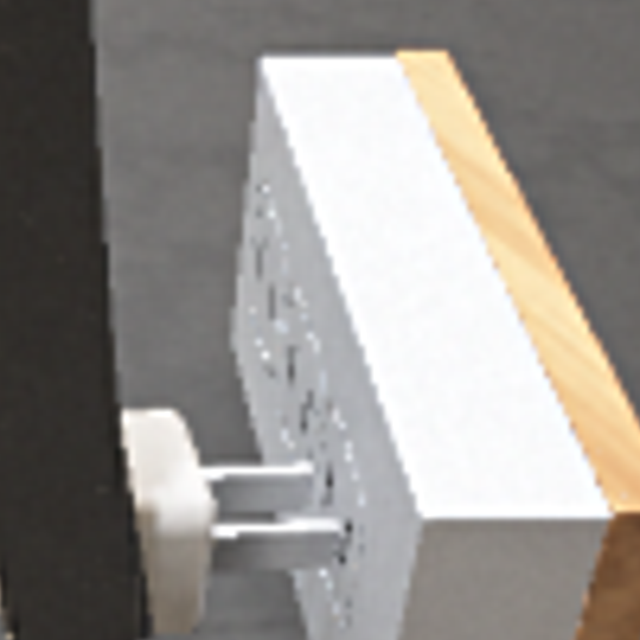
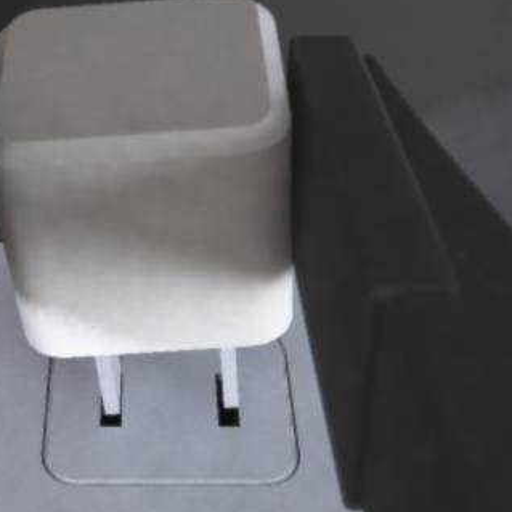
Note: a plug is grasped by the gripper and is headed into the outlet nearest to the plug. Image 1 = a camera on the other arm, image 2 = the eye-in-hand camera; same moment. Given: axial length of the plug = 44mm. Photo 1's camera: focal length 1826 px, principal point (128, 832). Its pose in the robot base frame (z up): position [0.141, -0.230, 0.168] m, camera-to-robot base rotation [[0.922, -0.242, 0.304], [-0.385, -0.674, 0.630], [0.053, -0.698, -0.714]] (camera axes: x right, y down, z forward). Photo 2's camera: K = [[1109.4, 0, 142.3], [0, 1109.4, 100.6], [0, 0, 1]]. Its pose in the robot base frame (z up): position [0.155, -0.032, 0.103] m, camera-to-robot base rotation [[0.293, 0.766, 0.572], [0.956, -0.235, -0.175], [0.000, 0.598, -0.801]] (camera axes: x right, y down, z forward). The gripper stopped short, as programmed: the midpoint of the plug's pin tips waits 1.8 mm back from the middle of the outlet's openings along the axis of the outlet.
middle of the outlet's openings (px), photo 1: (336, 515)
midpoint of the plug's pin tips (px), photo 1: (323, 515)
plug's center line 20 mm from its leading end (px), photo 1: (177, 521)
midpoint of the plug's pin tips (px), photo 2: (171, 388)
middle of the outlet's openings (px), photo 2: (169, 399)
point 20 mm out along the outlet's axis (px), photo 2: (172, 269)
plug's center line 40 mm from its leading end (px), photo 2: (136, 102)
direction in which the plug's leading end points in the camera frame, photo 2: [0.09, 0.78, 0.62]
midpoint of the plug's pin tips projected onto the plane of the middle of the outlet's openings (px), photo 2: (171, 398)
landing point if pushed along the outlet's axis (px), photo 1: (336, 515)
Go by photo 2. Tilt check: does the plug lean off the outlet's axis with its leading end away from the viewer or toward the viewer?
away
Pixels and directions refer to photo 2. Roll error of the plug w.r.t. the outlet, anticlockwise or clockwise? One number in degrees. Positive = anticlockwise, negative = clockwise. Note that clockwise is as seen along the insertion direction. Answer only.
0
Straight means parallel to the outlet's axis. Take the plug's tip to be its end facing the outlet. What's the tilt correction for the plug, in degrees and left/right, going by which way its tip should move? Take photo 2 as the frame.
5° left
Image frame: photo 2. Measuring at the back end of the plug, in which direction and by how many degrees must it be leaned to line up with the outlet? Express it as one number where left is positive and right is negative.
-5°
